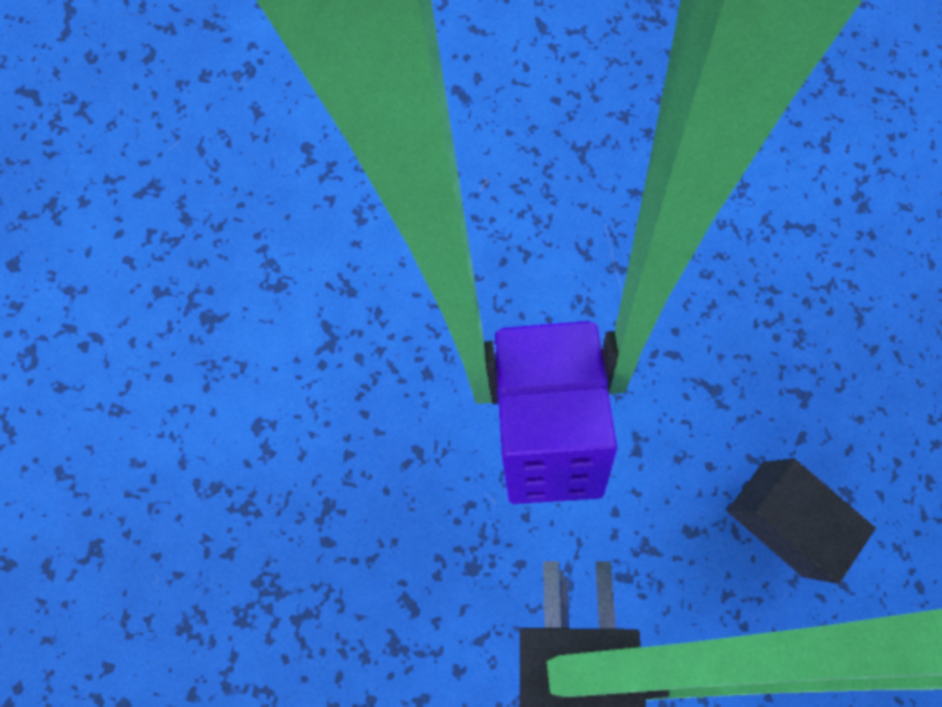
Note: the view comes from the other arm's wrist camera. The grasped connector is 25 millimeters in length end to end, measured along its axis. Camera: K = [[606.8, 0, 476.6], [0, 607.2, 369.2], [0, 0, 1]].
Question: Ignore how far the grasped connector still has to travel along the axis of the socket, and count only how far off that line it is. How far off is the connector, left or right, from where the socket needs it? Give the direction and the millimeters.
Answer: 2.1 mm right
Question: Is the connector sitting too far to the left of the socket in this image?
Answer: No
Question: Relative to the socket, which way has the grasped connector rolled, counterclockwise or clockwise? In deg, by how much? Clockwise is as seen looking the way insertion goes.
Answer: Counterclockwise, 7°
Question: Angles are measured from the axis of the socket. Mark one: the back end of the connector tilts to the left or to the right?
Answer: left
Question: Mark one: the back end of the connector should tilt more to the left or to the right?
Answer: right
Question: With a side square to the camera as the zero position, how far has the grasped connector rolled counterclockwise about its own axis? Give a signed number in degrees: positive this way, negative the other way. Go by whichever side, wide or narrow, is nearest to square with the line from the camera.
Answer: 3
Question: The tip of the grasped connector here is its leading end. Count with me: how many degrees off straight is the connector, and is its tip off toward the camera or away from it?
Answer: 3 degrees, toward the camera.
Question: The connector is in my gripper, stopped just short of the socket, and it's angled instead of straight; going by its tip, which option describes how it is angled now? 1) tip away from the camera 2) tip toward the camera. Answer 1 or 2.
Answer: 2
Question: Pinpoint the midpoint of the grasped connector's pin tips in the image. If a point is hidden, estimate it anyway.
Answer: (580,570)
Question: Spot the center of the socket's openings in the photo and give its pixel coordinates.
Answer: (557,479)
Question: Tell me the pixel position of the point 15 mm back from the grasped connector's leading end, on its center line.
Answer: (584,670)
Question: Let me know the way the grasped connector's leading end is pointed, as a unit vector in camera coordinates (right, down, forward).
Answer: [0.03, -0.89, 0.45]
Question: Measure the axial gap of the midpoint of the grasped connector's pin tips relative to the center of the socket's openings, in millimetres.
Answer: 16.2 mm
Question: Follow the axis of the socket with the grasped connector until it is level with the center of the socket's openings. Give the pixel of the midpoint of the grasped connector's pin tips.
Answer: (569,478)
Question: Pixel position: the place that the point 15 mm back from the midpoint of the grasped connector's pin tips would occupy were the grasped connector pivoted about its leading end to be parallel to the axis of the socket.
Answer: (591,670)
